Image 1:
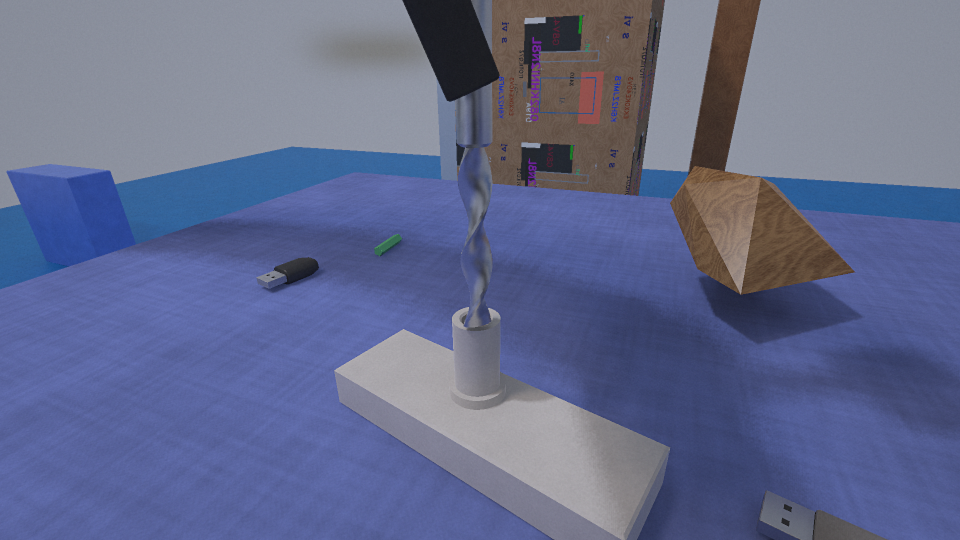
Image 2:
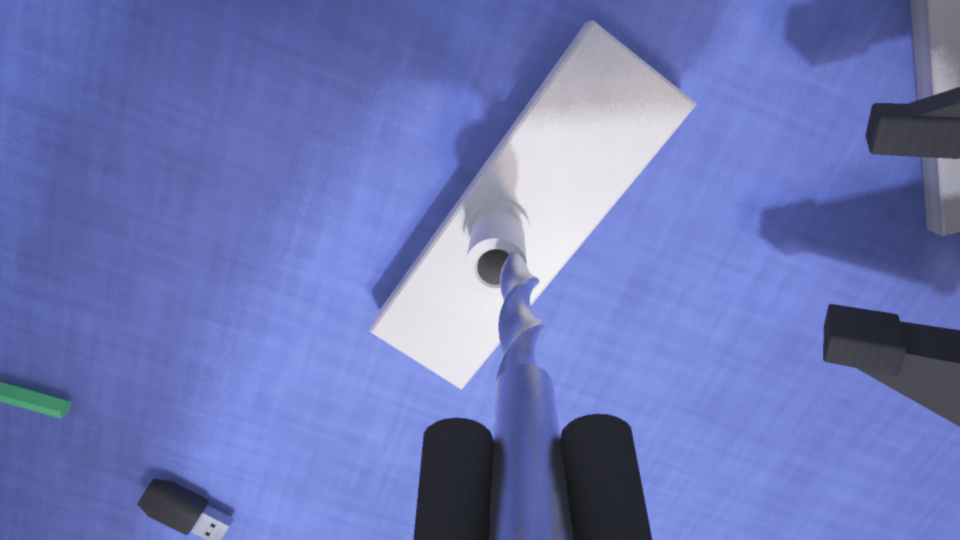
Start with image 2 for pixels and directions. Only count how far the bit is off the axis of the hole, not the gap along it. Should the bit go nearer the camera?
No

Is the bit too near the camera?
Yes

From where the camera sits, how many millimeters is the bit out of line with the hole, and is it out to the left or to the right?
5.7 mm, to the right

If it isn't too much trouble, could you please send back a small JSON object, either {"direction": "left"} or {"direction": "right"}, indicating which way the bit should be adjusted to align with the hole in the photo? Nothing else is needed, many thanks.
{"direction": "left"}
